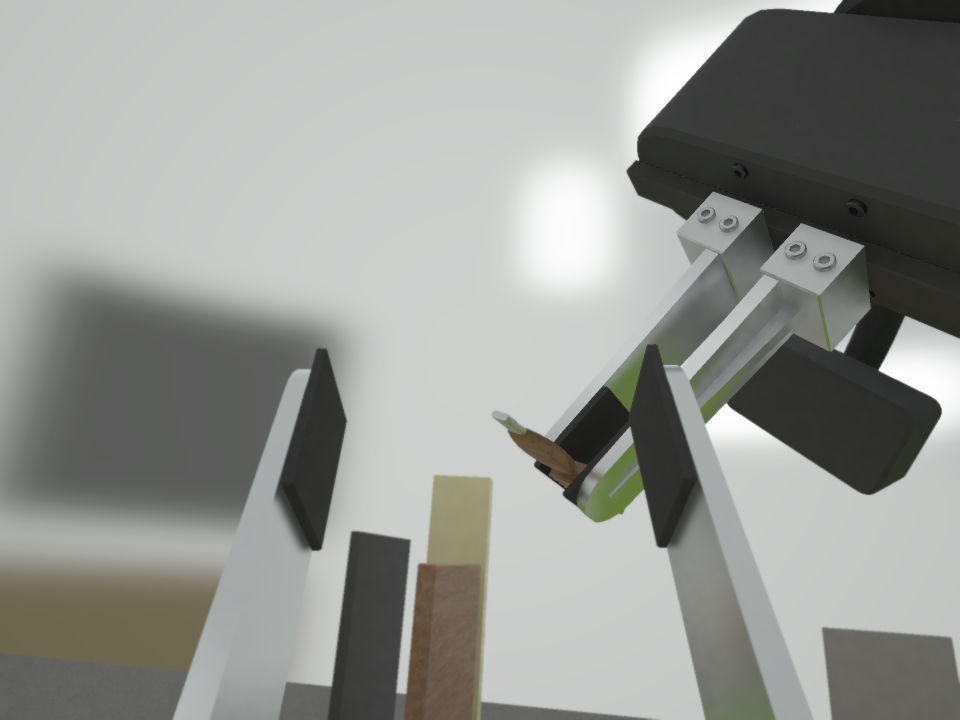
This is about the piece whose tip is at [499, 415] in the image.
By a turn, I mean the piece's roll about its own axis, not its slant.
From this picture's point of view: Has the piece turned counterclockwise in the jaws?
Yes
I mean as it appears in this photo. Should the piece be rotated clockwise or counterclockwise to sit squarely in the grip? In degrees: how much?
21.9° clockwise
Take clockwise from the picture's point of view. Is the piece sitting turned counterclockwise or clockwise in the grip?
Counterclockwise
